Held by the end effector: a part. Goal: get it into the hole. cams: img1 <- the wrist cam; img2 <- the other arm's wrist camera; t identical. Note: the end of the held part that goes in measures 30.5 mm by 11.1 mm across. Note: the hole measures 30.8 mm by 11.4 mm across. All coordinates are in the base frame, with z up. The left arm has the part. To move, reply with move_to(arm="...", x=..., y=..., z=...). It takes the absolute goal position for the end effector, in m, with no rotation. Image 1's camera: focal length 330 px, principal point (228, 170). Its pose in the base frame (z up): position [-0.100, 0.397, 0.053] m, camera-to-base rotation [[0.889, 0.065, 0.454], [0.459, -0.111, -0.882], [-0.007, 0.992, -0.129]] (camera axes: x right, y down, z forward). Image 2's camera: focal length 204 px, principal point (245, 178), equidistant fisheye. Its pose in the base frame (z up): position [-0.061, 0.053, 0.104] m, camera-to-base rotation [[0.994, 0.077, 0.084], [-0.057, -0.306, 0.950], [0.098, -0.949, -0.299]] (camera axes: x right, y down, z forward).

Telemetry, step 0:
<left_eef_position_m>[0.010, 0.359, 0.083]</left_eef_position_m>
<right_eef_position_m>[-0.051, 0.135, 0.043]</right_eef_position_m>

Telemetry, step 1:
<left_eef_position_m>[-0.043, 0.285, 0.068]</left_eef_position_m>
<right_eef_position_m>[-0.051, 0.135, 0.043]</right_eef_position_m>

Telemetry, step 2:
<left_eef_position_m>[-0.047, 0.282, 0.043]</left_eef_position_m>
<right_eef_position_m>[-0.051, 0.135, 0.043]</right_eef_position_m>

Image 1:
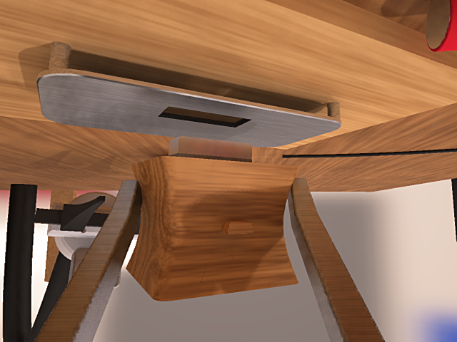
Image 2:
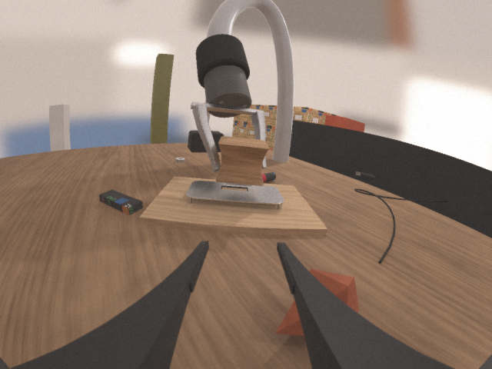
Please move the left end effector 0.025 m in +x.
move_to(arm="left", x=-0.022, y=0.282, z=0.043)
